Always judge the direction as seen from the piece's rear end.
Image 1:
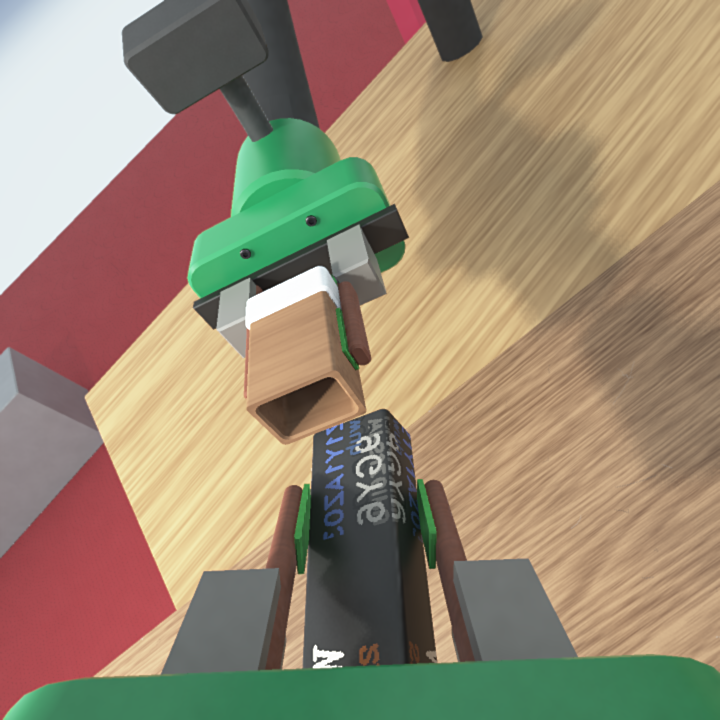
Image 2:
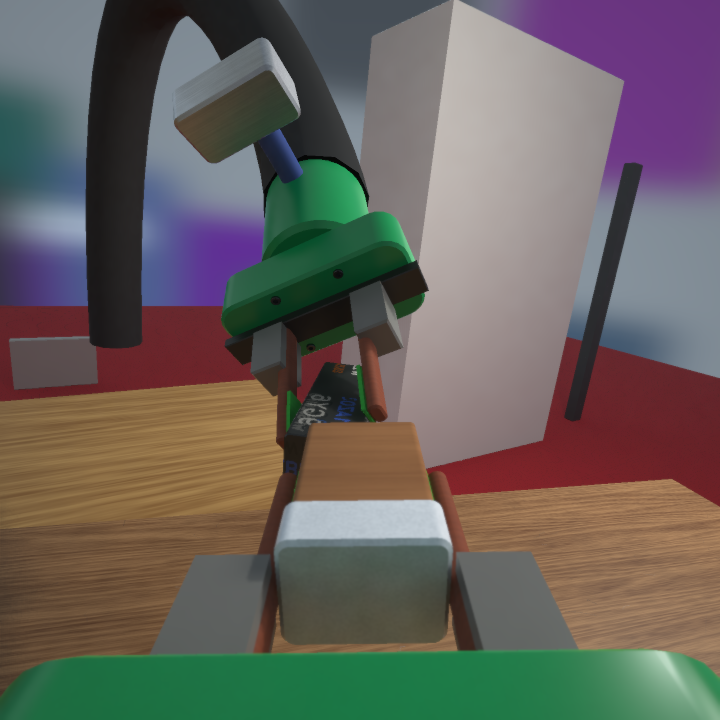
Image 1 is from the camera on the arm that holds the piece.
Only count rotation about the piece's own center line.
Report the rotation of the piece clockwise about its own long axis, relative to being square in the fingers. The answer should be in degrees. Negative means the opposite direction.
-29
